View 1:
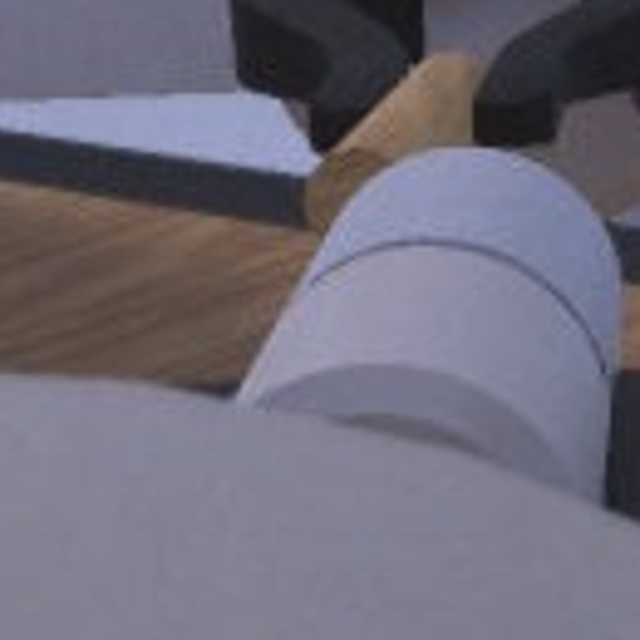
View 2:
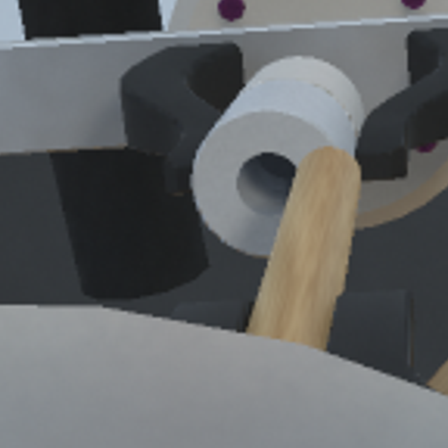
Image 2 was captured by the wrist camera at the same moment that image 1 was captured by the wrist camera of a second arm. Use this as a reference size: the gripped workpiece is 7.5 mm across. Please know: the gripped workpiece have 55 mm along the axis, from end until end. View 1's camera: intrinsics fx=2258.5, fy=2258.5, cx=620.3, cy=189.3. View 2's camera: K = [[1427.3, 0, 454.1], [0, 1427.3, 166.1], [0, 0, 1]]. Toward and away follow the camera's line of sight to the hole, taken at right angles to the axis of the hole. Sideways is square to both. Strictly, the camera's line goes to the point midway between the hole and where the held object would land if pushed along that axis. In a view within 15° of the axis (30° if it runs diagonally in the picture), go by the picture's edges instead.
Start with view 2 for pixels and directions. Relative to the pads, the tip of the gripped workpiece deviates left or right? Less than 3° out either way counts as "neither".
neither
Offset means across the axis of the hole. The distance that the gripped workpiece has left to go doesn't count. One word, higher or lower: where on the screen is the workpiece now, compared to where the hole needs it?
higher
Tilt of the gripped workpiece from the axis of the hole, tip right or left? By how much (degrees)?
0°
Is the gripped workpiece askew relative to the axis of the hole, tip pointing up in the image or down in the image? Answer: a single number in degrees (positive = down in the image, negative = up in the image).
-5
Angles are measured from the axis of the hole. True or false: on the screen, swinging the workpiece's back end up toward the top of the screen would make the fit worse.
False
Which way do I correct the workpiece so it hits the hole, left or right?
left
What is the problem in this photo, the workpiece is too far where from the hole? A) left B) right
B
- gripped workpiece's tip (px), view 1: [358, 202]
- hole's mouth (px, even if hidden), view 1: [470, 293]
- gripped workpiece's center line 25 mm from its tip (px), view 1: [407, 144]
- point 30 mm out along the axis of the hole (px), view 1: [508, 174]
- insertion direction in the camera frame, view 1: [-0.03, 0.26, -0.97]
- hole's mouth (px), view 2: [269, 184]
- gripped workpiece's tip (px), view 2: [329, 177]
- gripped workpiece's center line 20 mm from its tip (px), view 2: [314, 239]
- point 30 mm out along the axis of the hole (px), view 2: [235, 253]
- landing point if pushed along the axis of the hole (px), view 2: [336, 155]
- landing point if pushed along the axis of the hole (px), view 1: [331, 251]
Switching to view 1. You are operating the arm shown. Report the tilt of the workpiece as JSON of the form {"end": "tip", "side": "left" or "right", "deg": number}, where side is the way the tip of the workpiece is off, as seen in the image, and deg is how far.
{"end": "tip", "side": "left", "deg": 2}
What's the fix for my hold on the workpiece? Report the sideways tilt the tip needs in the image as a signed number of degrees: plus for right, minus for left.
2°
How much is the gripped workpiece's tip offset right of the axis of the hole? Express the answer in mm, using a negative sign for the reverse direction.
-9.0
